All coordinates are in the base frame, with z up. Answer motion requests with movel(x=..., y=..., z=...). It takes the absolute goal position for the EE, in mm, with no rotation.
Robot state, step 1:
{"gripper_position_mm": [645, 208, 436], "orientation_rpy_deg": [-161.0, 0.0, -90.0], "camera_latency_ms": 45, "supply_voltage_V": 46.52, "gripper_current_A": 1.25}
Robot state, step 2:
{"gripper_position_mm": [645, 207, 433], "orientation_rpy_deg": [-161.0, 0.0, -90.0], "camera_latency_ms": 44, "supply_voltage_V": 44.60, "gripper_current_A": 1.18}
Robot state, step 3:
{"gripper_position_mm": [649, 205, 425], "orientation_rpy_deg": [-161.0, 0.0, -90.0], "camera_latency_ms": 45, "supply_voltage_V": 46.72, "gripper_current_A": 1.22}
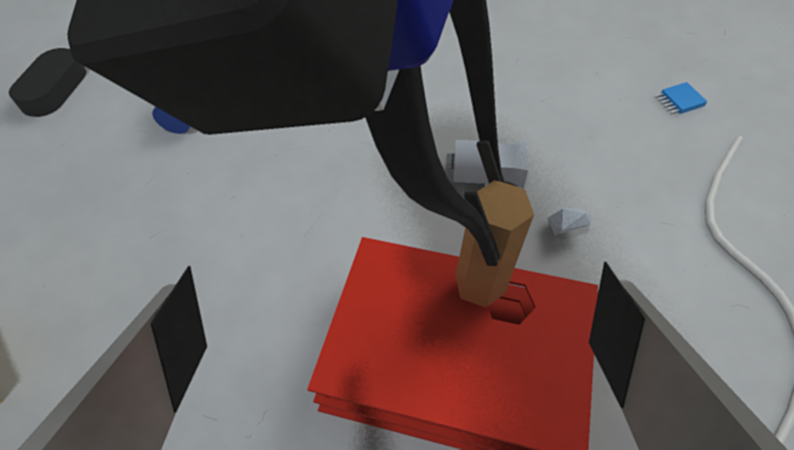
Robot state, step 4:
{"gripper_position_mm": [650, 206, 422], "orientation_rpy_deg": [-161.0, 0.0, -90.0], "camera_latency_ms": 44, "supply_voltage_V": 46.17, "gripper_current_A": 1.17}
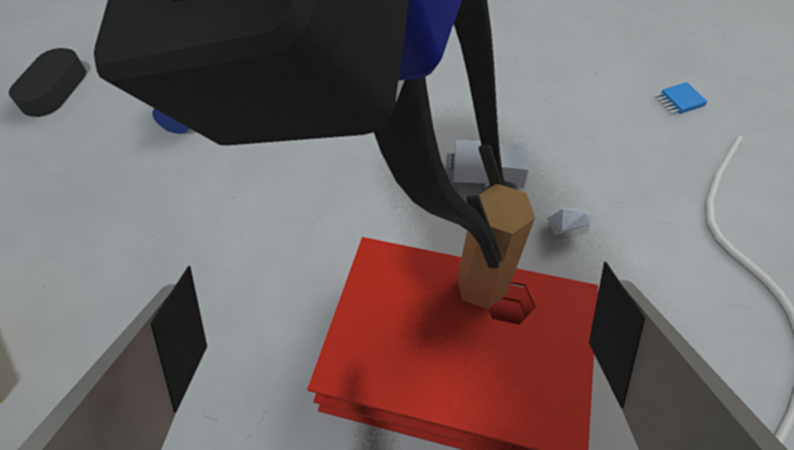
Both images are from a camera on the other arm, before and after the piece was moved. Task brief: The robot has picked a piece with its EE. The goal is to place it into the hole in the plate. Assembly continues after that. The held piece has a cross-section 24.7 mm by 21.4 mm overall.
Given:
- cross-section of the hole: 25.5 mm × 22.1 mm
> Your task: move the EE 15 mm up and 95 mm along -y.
movel(x=650, y=111, z=437)

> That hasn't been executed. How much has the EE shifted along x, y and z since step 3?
[1, 1, -3]

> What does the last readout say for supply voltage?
46.17 V
